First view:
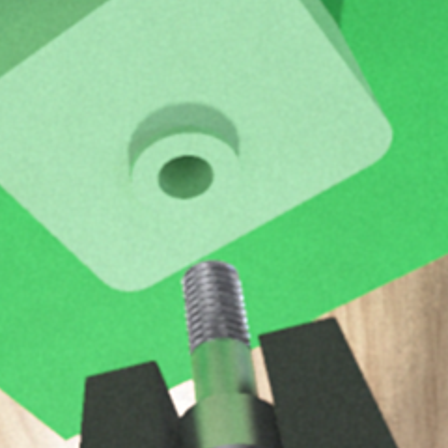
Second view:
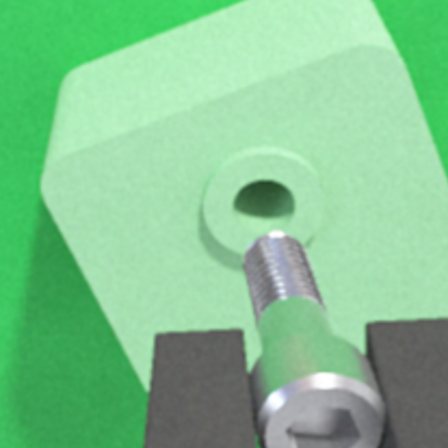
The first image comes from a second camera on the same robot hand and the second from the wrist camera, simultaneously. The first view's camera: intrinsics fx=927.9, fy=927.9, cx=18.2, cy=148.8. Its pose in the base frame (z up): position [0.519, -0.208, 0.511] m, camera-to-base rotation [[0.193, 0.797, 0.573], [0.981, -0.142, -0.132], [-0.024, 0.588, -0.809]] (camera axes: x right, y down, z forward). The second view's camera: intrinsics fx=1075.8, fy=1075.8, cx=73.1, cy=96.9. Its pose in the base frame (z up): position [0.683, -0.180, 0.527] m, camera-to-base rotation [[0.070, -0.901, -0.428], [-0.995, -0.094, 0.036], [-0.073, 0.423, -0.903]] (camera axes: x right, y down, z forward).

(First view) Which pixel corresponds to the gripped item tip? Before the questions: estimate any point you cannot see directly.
(210, 278)

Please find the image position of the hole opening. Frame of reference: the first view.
(185, 177)

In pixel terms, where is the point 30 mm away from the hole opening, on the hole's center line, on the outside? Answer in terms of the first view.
(214, 323)

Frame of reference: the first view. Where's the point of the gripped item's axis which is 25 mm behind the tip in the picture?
(231, 434)

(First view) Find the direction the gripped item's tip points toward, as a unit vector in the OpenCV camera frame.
[0.06, -0.63, 0.78]

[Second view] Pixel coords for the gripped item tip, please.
(274, 259)

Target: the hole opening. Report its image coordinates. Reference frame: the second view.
(263, 206)

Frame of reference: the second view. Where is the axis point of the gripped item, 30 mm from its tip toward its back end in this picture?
(321, 426)

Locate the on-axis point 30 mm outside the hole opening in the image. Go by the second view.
(287, 344)

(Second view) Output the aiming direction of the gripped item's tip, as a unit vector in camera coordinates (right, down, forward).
[0.02, -0.39, 0.92]

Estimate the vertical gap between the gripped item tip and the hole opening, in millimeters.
18.3 mm

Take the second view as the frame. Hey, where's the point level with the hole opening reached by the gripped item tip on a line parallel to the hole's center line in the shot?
(261, 183)

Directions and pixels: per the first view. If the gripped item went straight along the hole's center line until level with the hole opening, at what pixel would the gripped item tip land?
(193, 194)

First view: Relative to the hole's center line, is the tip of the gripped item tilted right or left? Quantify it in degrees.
Right, 2.7°

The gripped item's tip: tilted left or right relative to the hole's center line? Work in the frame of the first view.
Right

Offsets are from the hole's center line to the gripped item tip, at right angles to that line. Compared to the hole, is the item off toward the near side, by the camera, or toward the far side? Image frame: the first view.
Toward the far side, 3.6 mm.

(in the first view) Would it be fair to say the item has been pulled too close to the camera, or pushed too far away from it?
pushed
